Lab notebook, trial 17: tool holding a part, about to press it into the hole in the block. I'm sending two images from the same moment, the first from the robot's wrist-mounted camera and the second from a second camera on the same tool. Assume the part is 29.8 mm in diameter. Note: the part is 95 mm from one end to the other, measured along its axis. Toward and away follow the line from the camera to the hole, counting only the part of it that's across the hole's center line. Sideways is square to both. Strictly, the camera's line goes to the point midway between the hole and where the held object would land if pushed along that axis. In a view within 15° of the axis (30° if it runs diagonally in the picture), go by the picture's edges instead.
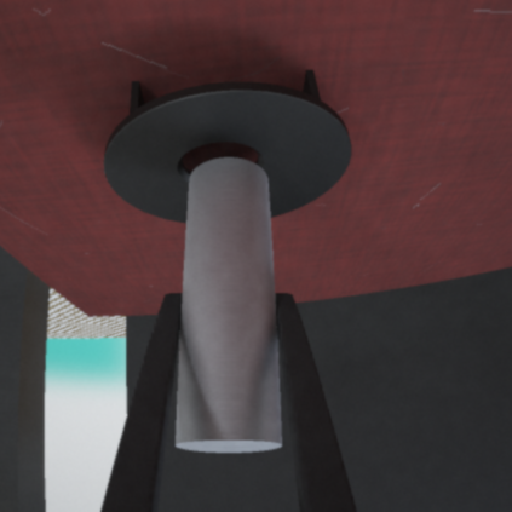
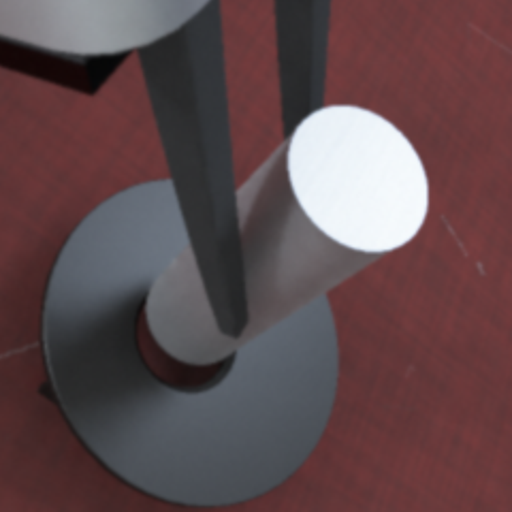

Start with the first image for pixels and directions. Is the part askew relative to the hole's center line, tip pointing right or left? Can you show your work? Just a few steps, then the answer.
Tip at (228, 183)
50 mm back along its center line: (228, 306)
If it were straight, that would be at (239, 313)
The difference has a component of 10.2 px left
At about 3.09 px/mm, that's 10.2 / 3.09 = 3.3 mm
Its rear end leans asin(3.3 / 50) = 4° that way, so its tip points right
Final answer: Right

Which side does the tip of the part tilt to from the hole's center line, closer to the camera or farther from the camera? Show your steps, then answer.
If it were straight, the part would be seen about 60° from end-on
It's seen about 52° from end-on
Its rear end leans 60 - 52 = 8° closer to the camera, so its tip points farther from the camera
Final answer: Farther

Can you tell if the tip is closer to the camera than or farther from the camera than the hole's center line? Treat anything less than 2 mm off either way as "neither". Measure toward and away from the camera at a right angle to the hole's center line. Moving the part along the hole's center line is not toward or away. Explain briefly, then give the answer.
The first image: tip at (228, 183), hole at (220, 166)
The second image: tip at (196, 313), hole at (187, 335)
Let g be the gap along the axis, d the offset away from the first image's camera, and s the offset to the right in the first image
s ≈ 2.5 mm
In the first image it looks 6.5 mm out along the axis: 0.85 g + 0.52 d = 6.5
In the second image it looks -4.5 mm across the axis (down is positive): 0.85 d - 0.53 s = -4.5
Solving: g = 9.9 mm, d = -3.7 mm
Final answer: Closer

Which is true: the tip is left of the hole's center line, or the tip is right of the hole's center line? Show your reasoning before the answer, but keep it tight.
Tip at (228, 183), hole at (220, 166)
Gap along the axis ≈ 10.0 mm
Pushed straight in, it lands at (226, 161)
Its miss has a component of 6.5 px right
Scale that way ≈ 2.56 px/mm
Offset = 6.5 / 2.56 = 2.5 mm
Final answer: Right
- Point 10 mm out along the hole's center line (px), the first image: (222, 188)
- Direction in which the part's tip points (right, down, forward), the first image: [0.00, -0.74, 0.67]
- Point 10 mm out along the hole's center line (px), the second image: (203, 327)
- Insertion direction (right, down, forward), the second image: [-0.64, 0.23, 0.73]
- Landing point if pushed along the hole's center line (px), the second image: (181, 321)
